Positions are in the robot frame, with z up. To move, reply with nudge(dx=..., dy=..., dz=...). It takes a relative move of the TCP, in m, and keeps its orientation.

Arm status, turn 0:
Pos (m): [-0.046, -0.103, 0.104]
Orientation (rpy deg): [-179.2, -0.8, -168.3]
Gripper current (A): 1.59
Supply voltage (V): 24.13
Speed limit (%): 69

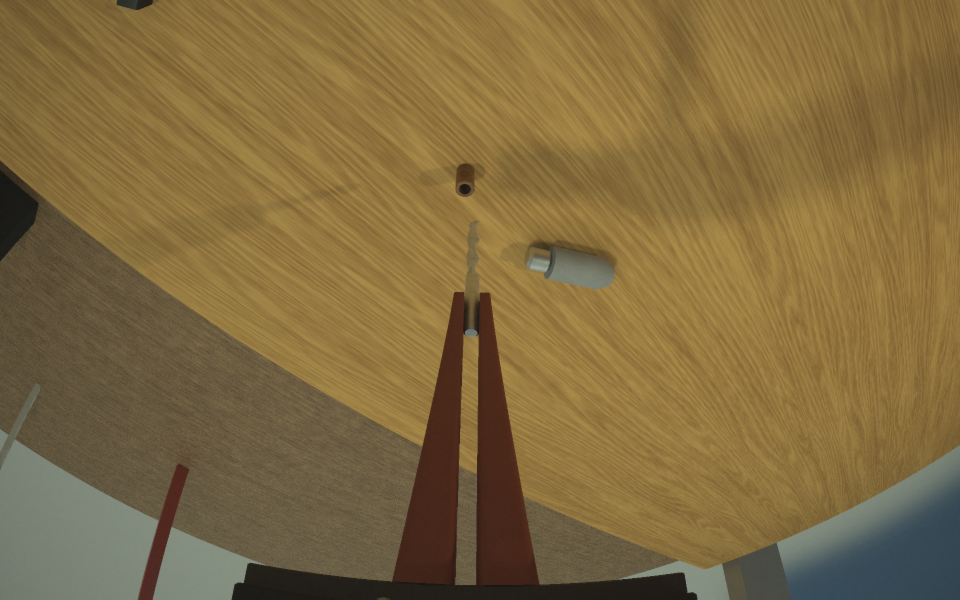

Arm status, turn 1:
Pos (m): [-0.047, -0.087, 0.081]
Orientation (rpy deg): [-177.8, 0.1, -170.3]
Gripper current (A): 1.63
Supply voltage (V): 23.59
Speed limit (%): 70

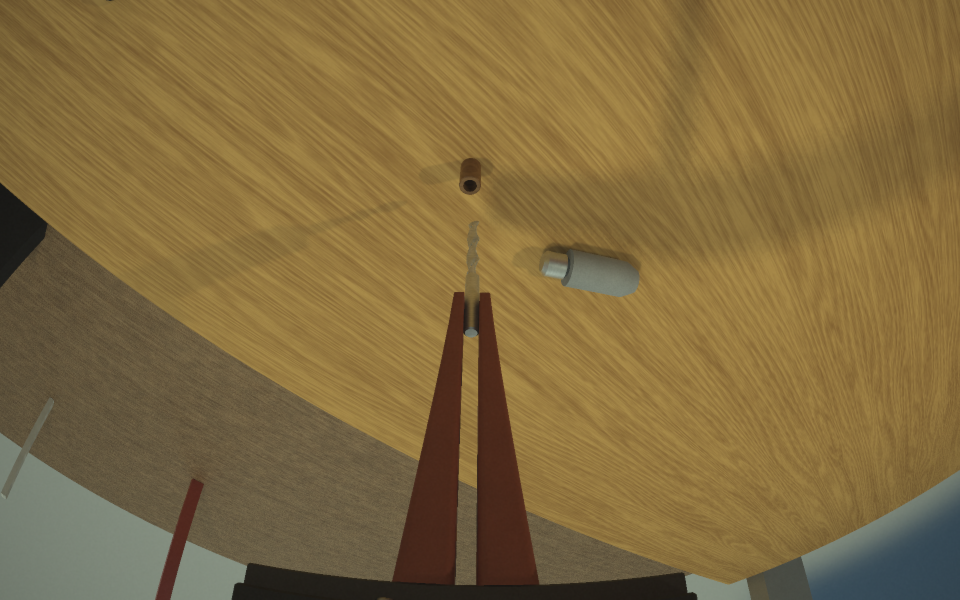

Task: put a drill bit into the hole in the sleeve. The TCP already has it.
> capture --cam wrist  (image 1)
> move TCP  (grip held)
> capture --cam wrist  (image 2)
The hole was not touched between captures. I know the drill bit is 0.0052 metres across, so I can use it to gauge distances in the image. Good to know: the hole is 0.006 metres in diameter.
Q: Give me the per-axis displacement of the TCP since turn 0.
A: [-0.001, 0.016, -0.023]
